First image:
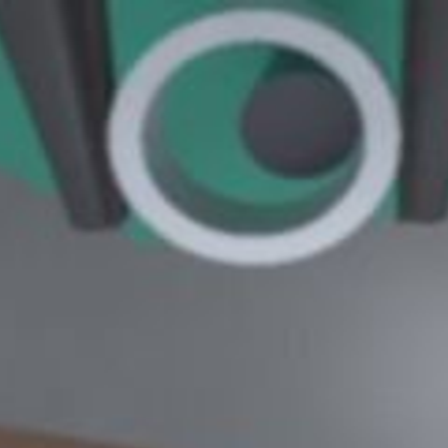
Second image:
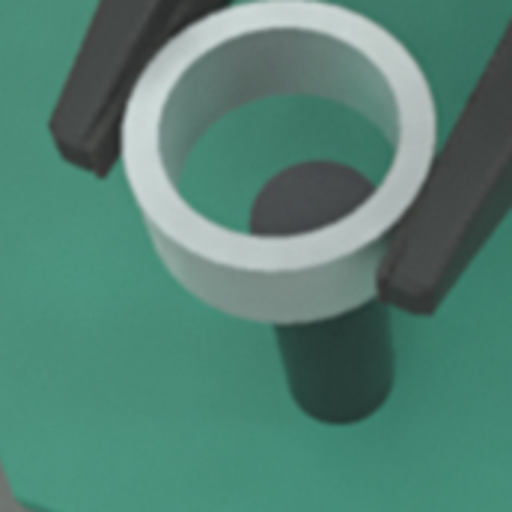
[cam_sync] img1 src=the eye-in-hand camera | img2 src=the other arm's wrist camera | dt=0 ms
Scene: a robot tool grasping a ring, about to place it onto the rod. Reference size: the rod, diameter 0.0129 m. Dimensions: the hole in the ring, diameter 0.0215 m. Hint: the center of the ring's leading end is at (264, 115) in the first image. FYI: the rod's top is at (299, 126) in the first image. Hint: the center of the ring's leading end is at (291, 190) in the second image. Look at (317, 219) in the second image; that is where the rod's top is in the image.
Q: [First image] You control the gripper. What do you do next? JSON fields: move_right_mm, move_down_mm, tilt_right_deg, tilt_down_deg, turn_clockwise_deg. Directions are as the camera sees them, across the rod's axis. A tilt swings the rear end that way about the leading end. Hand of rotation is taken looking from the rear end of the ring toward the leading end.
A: {"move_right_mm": 3.6, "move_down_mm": 1.5, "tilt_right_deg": 0, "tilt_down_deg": 0, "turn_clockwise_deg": 0}
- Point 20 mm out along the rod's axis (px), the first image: (284, 177)
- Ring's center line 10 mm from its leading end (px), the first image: (254, 137)
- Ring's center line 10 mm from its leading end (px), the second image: (281, 137)
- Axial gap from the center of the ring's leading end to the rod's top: 0.4 mm
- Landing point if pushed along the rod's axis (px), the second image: (291, 192)
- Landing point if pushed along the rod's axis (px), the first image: (265, 114)
